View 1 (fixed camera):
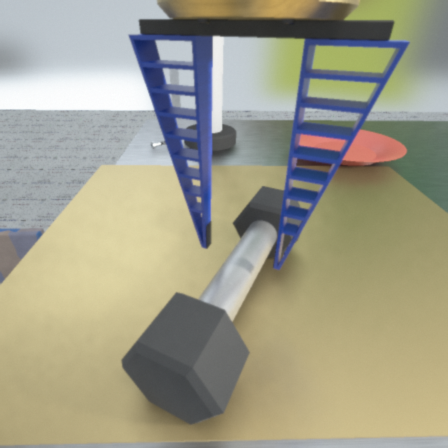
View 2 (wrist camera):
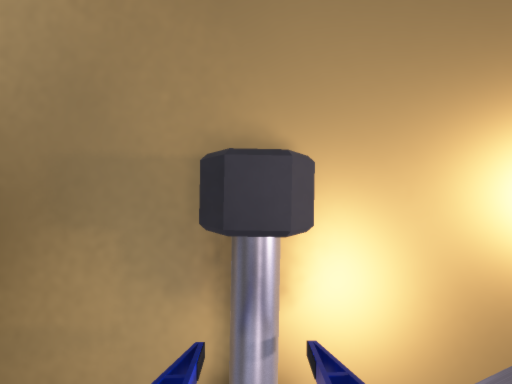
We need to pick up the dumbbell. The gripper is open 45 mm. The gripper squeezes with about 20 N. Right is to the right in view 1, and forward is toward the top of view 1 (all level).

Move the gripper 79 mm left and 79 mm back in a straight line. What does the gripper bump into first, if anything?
The dumbbell
